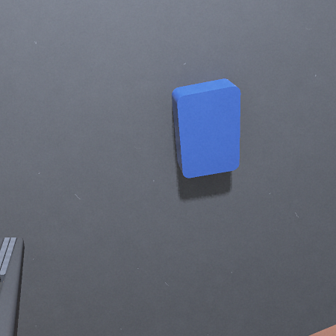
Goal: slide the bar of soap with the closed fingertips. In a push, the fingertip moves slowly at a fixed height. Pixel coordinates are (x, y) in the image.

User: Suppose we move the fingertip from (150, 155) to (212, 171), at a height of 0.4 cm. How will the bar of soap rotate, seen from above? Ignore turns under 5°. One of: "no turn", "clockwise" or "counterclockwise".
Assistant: counterclockwise
